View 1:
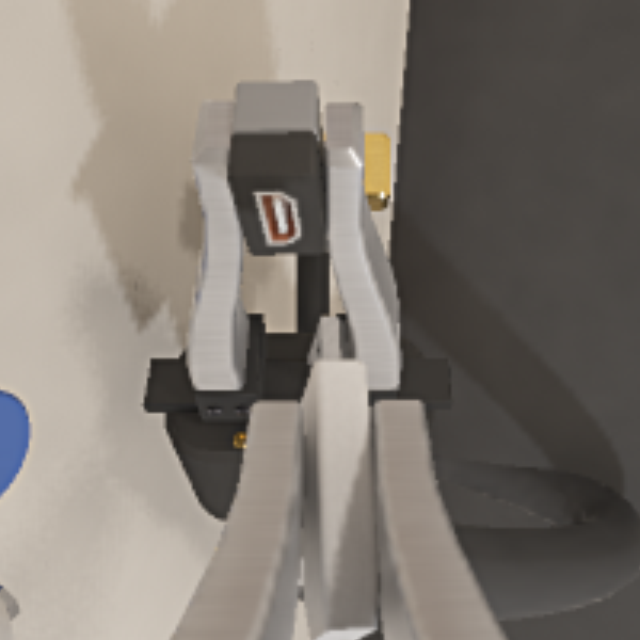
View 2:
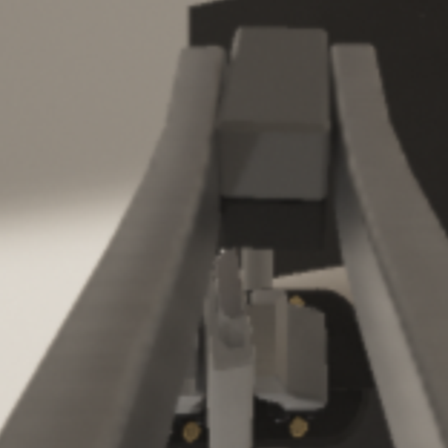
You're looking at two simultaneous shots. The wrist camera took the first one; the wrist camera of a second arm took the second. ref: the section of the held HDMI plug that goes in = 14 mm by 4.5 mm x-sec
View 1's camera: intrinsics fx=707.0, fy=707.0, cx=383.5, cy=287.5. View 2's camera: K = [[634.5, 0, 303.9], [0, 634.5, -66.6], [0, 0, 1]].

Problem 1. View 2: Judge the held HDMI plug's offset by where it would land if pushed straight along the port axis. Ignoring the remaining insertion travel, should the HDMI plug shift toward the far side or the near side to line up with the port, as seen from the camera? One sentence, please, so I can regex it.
It should shift toward the near side.
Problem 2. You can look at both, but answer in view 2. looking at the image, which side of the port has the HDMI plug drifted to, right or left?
left
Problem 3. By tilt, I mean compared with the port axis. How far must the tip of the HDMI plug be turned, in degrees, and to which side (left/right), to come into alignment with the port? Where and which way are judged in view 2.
2.5 degrees, left
